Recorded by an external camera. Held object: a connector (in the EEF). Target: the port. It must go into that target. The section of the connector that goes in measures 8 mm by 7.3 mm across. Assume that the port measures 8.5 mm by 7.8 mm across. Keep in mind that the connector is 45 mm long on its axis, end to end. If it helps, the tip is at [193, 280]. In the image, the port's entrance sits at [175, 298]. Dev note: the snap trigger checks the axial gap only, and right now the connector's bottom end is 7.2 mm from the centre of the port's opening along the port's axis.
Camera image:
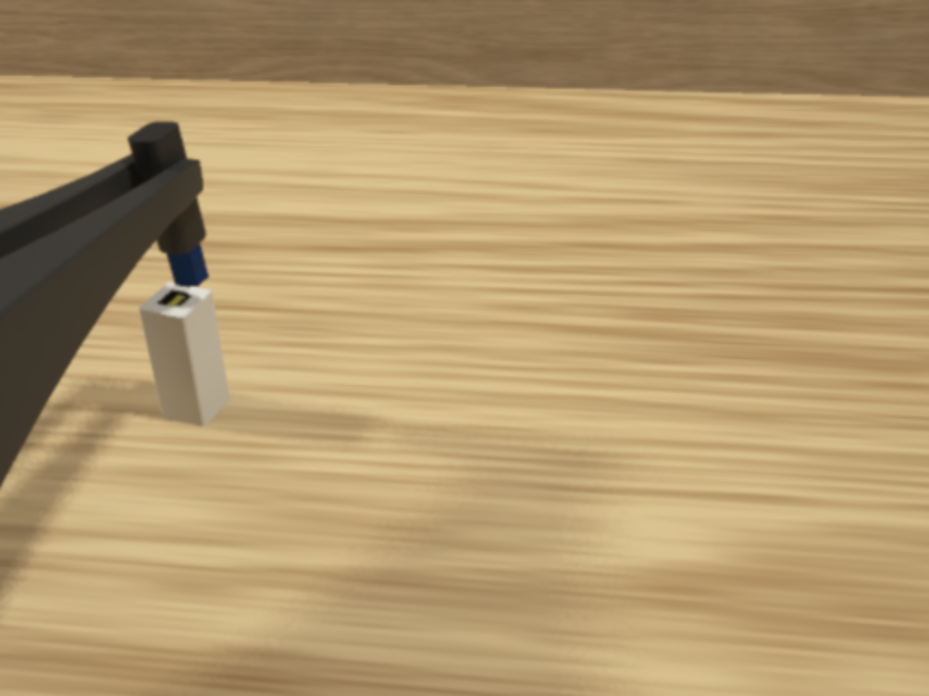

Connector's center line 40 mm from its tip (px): [157, 149]
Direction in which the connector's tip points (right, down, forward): [0.10, 0.81, 0.58]
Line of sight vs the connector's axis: 63.4°
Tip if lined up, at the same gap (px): [171, 277]

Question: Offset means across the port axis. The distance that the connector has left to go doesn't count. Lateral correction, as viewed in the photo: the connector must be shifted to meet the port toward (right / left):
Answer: Left

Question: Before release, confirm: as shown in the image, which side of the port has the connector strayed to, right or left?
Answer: Right

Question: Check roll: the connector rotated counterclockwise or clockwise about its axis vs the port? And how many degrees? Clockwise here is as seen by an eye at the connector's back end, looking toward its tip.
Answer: Hard to tell from this view: probably between 11.0° clockwise and 20.0° counterclockwise. A closer look or another angle would help.

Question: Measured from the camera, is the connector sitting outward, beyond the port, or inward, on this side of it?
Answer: Inward

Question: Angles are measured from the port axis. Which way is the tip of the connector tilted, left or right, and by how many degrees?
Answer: Right, 4.3 degrees

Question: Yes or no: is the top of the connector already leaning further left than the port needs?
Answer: yes
